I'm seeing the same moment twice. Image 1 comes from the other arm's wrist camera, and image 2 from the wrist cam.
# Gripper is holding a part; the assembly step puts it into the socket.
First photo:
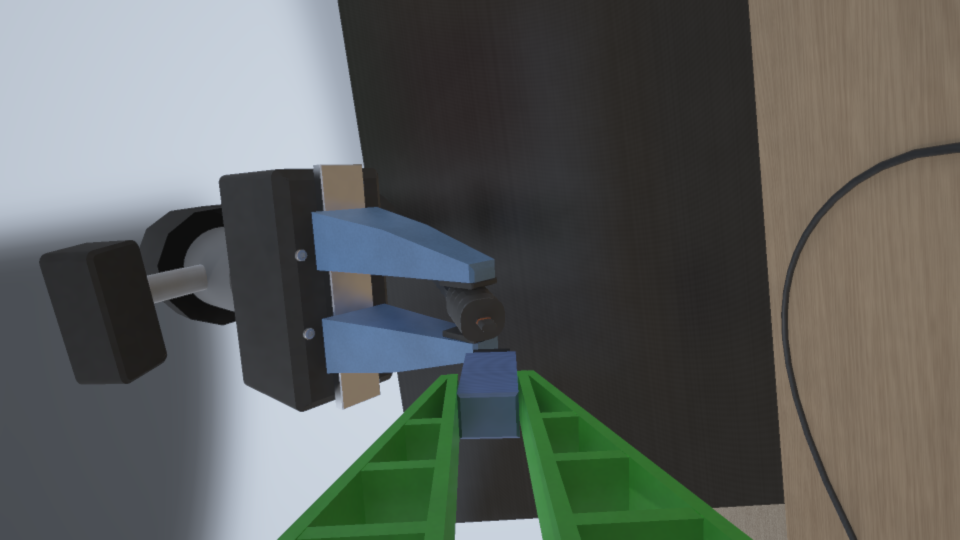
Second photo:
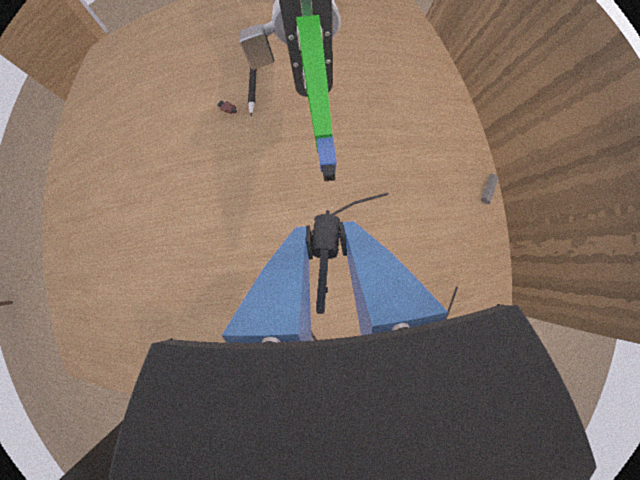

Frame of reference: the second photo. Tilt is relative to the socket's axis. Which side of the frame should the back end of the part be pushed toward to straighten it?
Right

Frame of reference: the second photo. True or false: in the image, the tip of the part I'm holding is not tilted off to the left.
True

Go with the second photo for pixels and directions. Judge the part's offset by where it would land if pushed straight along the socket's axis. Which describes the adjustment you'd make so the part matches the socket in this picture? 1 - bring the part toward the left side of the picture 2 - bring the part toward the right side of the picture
2

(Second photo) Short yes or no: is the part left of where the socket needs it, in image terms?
Yes

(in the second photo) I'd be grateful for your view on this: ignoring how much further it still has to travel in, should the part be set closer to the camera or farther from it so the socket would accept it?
farther

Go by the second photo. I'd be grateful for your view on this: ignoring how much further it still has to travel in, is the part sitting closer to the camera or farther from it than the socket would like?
closer

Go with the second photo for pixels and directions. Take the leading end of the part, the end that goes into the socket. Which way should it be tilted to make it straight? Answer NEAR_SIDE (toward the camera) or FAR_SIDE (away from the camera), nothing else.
NEAR_SIDE
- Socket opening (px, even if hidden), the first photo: (492, 361)
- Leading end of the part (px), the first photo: (489, 327)
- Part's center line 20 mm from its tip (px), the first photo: (470, 305)
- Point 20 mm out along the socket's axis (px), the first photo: (493, 340)
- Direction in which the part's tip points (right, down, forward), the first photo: [0.31, 0.29, -0.90]
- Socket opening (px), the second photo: (329, 178)
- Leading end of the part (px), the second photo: (327, 212)
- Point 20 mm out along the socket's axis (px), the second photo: (333, 209)
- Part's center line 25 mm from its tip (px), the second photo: (325, 250)
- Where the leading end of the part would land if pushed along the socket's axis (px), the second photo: (323, 178)
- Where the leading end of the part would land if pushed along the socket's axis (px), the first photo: (487, 348)

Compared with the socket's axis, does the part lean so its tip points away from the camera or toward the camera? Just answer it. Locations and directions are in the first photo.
Away
